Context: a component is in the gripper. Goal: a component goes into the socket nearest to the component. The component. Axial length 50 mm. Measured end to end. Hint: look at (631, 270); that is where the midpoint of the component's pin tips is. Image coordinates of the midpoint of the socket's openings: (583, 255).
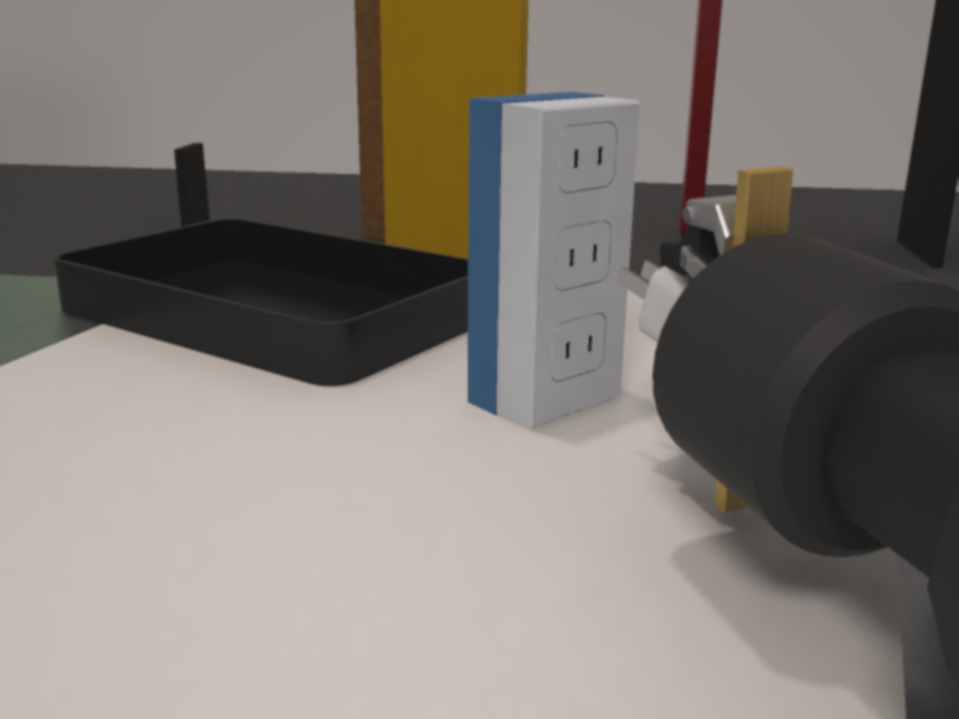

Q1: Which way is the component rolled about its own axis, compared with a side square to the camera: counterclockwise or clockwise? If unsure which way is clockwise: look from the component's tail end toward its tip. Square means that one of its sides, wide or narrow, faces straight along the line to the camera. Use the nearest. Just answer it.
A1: Counterclockwise
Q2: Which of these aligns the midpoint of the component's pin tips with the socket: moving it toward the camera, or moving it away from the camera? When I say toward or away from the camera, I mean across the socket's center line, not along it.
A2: Away
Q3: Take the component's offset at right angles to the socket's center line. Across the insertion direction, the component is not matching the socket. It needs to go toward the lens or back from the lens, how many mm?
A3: Back from the lens, 3.3 mm.
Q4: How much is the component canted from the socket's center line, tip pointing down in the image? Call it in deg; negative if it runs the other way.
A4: -14
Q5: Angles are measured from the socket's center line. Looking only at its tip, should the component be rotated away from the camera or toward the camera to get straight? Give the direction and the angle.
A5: Away from the camera, 5°
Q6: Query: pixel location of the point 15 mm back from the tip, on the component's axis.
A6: (662, 289)
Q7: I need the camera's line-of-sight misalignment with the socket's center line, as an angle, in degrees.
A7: 48
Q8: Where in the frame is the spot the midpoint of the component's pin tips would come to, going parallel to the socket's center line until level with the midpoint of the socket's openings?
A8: (577, 256)
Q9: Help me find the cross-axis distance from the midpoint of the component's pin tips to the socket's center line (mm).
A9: 3.4
